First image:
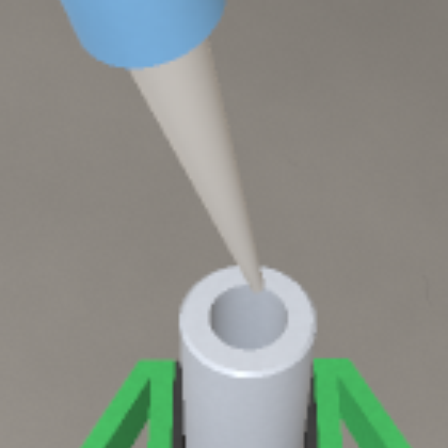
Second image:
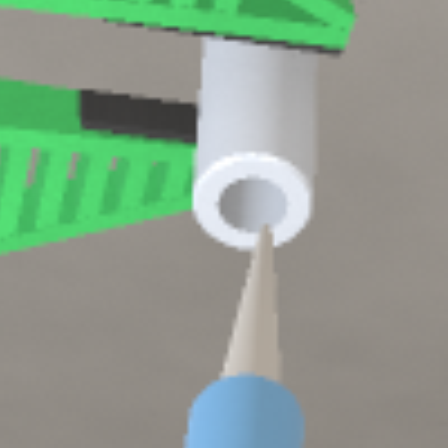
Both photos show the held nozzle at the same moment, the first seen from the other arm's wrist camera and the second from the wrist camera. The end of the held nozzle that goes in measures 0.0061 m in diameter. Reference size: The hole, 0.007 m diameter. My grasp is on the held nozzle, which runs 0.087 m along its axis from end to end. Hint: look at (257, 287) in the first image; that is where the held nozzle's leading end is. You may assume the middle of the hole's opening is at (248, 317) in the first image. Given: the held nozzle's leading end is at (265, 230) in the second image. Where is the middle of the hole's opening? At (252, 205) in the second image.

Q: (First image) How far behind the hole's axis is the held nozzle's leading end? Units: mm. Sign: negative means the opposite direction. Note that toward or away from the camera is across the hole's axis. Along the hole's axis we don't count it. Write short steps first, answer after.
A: The first image: tip at (257, 287), hole at (248, 317)
The second image: tip at (265, 230), hole at (252, 205)
Let g be the gap along the axis, d the offset away from the first image's camera, and s the offset to the right in the first image
s ≈ 0.7 mm
In the first image it looks 2.6 mm out along the axis: 0.58 g + 0.82 d = 2.6
In the second image it looks 1.4 mm across the axis (right is positive): 0.96 d - 0.27 s = 1.4
Solving: g = 2.1 mm, d = 1.7 mm
=> +1.7
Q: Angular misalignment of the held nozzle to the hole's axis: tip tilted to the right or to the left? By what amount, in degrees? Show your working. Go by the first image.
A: Tip at (257, 287)
30 mm back along its center line: (168, 53)
If it were straight, that would be at (269, 17)
The difference has a component of 99.7 px to the left
At about 15.02 px/mm, that's 99.7 / 15.02 = 6.6 mm
Its rear end leans asin(6.6 / 30) = 13° that way, so its tip points to the right
=> 13° right
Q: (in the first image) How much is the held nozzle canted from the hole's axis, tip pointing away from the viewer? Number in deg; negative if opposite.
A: +5
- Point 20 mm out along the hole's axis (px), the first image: (253, 161)
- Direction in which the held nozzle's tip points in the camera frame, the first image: [0.20, 0.40, 0.89]
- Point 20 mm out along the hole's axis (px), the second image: (246, 350)
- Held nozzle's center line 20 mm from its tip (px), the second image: (255, 335)
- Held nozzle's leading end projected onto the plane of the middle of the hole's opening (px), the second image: (266, 214)
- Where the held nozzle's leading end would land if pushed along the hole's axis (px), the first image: (257, 302)
